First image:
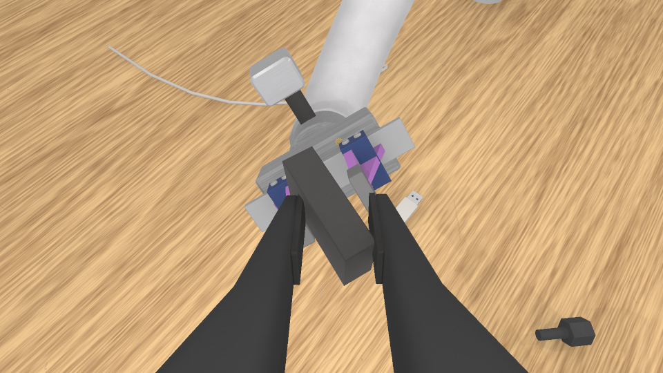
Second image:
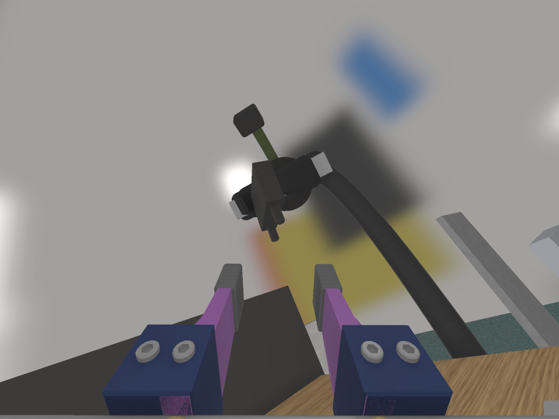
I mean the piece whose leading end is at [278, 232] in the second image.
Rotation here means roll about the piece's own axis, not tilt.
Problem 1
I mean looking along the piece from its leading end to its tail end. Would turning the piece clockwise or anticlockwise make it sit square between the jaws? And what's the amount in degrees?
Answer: 30° anticlockwise

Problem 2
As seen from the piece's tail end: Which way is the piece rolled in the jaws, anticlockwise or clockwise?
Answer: anticlockwise
